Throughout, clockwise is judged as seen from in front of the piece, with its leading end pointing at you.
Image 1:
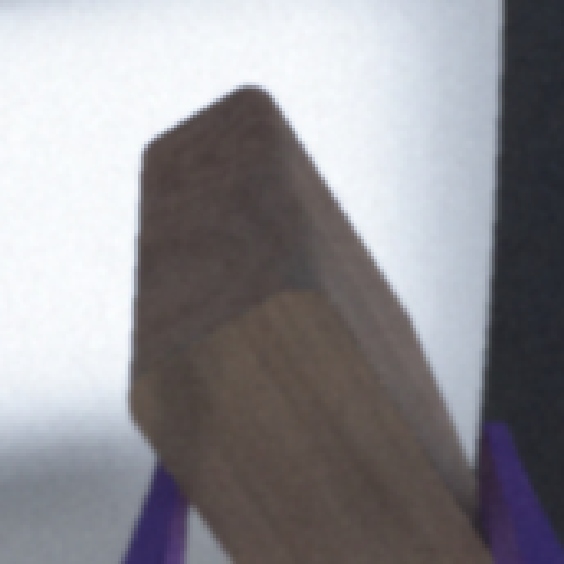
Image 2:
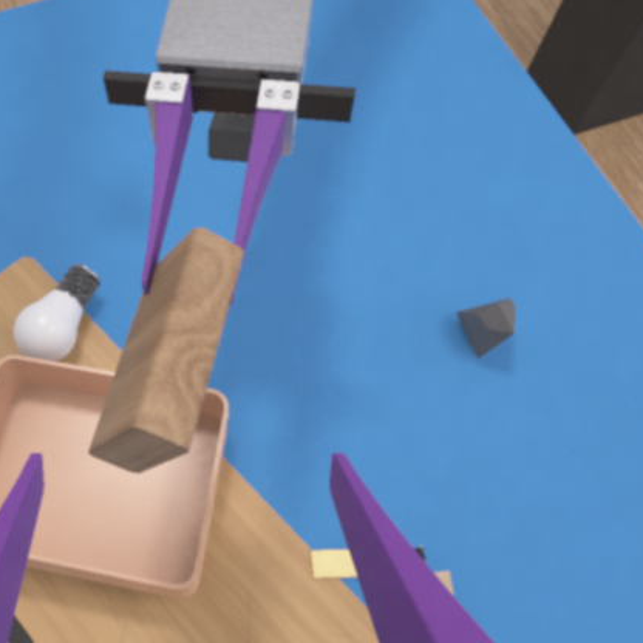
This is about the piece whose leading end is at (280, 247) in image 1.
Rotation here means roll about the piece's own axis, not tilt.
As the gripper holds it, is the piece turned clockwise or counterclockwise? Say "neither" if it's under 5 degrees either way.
clockwise
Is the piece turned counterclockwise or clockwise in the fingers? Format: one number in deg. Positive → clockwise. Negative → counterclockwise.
30.7
